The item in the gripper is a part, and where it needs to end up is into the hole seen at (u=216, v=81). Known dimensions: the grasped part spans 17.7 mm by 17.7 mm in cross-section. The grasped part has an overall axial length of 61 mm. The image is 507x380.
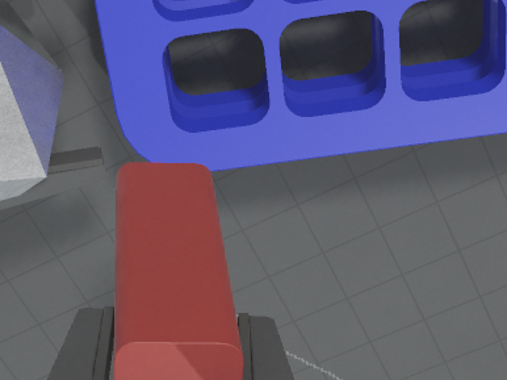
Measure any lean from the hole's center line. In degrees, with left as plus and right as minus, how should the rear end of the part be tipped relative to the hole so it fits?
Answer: +4°
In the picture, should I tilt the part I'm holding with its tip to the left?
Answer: No
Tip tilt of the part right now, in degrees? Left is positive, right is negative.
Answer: +4°
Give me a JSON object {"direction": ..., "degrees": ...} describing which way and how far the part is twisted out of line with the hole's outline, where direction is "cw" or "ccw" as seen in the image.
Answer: {"direction": "cw", "degrees": 11}
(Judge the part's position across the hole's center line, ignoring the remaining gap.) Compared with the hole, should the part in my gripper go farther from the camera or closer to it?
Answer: It should go closer to the camera.
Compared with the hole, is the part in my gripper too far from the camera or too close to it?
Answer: It's too far from the camera.
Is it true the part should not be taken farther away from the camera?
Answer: Yes
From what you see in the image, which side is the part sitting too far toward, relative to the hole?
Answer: The left
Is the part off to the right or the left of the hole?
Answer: It's off to the left.
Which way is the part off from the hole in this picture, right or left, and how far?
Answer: Left, 10 mm
